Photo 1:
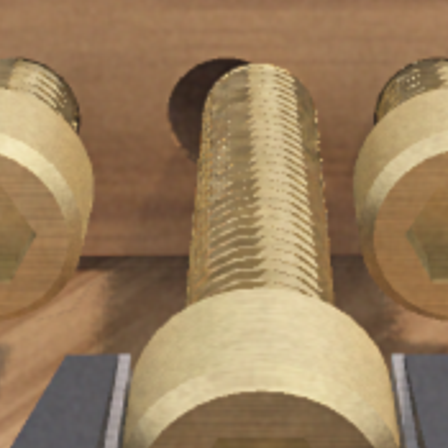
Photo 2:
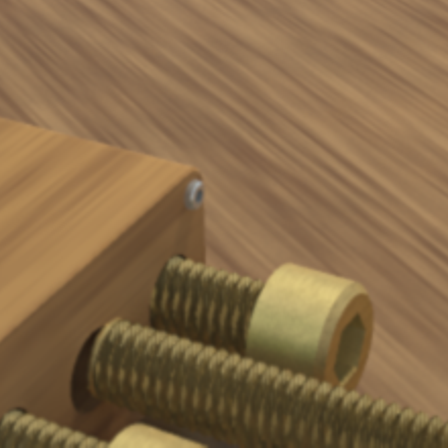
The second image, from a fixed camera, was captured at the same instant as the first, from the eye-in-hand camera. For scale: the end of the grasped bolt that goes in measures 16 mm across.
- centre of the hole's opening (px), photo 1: (227, 116)
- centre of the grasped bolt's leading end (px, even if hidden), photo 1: (259, 116)
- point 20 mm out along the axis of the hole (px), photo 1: (223, 173)
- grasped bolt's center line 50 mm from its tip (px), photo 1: (260, 279)
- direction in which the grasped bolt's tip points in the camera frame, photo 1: [0.00, -0.52, 0.85]
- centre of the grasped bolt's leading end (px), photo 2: (107, 358)
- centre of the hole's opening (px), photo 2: (94, 370)
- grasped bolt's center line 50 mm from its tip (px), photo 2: (354, 438)
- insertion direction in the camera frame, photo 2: [-0.83, -0.16, 0.54]
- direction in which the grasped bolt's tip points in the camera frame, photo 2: [-0.83, -0.16, 0.54]
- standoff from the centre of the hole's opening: 0 mm
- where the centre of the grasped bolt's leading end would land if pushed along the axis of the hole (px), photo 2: (106, 358)
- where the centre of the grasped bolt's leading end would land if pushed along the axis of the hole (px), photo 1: (259, 116)

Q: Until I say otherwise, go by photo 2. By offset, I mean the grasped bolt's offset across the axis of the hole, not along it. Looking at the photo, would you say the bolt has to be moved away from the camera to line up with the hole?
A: No

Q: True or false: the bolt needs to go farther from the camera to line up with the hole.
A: False

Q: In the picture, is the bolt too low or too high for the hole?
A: It's too high in the picture.

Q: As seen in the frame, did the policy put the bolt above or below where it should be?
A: Above

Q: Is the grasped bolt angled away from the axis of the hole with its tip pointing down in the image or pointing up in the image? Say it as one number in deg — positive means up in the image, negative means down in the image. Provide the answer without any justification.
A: 0

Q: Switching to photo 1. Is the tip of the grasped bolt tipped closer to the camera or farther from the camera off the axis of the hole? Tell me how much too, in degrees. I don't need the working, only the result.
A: 0°

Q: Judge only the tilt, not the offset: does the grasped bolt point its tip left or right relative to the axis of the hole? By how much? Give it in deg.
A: 0°

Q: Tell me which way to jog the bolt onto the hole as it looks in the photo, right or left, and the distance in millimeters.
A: Left, 4 millimeters
